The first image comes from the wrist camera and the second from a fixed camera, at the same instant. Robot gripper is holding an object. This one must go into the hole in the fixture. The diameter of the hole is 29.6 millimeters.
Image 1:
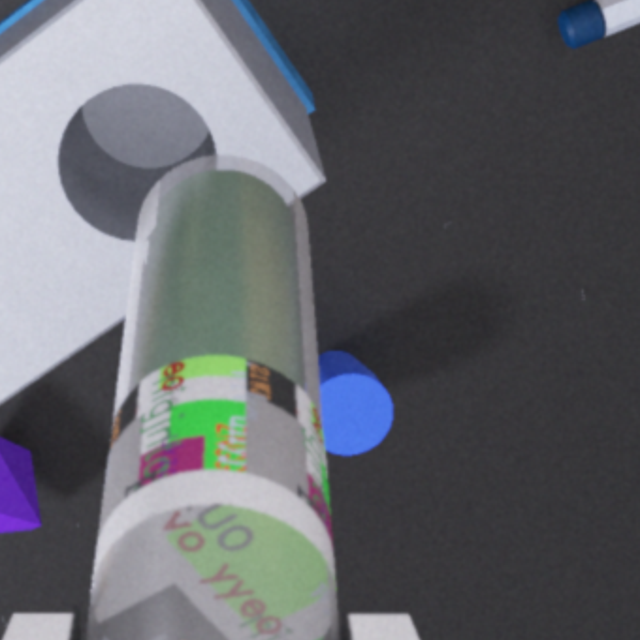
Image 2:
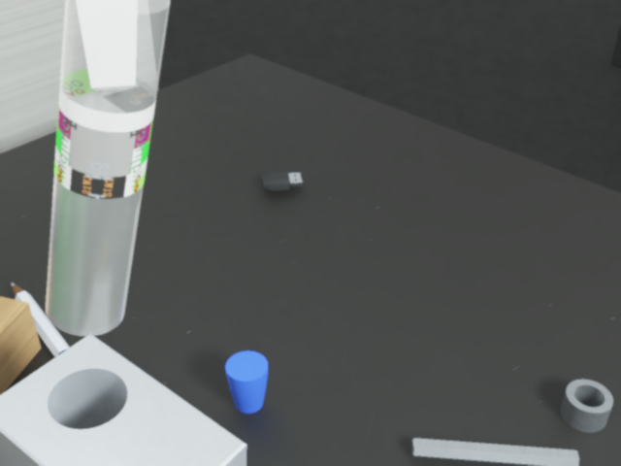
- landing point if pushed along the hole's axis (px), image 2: x=94, y=366
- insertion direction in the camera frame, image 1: [0.02, -0.43, 0.90]
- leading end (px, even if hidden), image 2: x=85, y=310
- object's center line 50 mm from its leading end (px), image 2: x=97, y=201
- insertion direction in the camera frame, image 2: [-0.06, 0.79, 0.61]
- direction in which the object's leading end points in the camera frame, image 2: [-0.24, 0.79, 0.57]
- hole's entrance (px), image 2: x=87, y=397
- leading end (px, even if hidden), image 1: x=222, y=230
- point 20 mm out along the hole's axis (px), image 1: x=132, y=193
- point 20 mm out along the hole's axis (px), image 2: x=81, y=361
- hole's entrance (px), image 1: x=137, y=164
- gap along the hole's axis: 30.2 mm
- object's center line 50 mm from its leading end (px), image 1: x=218, y=398
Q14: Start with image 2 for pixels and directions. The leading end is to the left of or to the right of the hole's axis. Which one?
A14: right
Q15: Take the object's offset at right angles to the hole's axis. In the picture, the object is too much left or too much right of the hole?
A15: Too much right
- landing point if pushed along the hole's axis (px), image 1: x=221, y=183
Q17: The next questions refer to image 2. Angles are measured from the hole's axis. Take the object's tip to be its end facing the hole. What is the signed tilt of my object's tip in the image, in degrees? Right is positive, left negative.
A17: -11°
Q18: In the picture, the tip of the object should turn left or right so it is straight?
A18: right
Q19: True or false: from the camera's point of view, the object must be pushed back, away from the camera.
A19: False
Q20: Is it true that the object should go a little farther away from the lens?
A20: No
